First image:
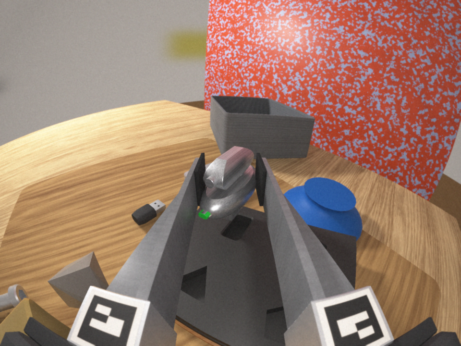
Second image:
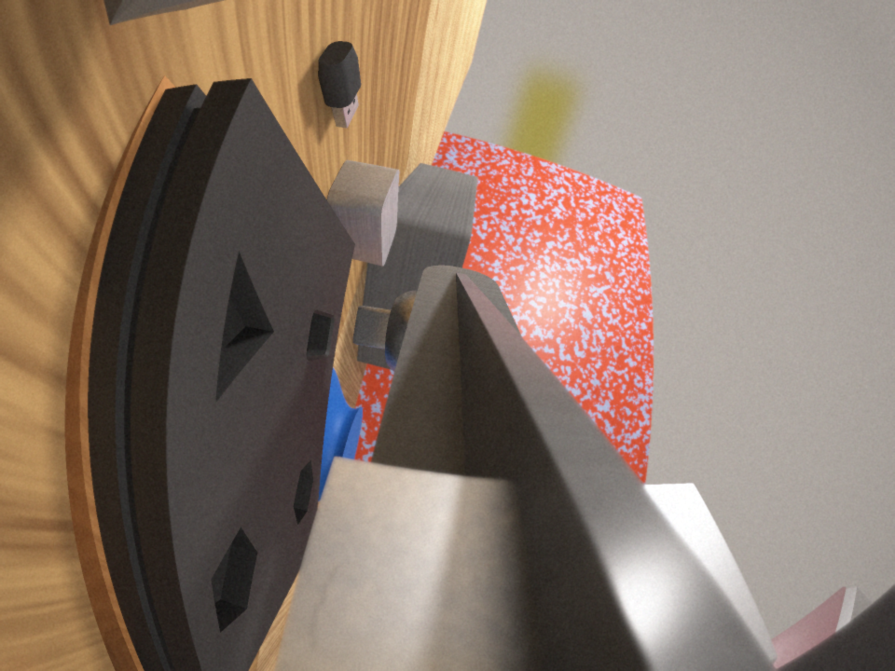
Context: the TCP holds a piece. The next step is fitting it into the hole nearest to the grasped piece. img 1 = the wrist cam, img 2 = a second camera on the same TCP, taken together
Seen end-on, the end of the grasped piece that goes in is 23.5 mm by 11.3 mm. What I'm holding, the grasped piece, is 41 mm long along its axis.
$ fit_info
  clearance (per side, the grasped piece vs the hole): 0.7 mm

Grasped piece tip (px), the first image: (232, 209)
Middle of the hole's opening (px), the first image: (237, 225)
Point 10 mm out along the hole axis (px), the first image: (237, 215)
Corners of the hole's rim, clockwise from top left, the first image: (237, 213), (253, 218), (237, 240), (220, 233)
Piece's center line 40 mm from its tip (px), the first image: (231, 154)
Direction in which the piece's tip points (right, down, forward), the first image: [0.03, 0.88, 0.48]
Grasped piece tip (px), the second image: (362, 326)
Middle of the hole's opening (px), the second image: (321, 335)
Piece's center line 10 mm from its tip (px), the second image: (393, 331)
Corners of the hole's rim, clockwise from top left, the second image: (313, 312), (334, 318), (328, 354), (306, 357)
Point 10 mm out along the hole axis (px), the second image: (352, 341)
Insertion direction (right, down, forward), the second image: [-0.98, -0.16, -0.07]
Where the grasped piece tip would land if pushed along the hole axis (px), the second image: (325, 320)
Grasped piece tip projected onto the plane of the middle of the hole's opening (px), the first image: (232, 222)

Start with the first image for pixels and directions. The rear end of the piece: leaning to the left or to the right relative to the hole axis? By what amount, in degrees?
Left, 1°

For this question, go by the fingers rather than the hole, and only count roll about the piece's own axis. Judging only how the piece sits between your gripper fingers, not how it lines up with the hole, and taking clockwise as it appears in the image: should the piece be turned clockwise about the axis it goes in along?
No

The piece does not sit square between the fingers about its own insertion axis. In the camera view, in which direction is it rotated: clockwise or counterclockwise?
Clockwise

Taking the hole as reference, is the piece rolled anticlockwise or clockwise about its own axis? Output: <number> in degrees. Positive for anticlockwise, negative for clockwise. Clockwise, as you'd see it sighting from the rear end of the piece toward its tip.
0

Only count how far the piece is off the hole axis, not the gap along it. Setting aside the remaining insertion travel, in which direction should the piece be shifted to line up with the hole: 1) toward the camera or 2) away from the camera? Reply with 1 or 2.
1

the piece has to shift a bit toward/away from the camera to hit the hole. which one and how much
toward, 3.8 mm

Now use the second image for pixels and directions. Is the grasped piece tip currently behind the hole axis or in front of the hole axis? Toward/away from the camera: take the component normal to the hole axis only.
Behind

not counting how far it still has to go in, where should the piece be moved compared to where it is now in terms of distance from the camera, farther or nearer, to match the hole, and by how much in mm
nearer, 1.7 mm
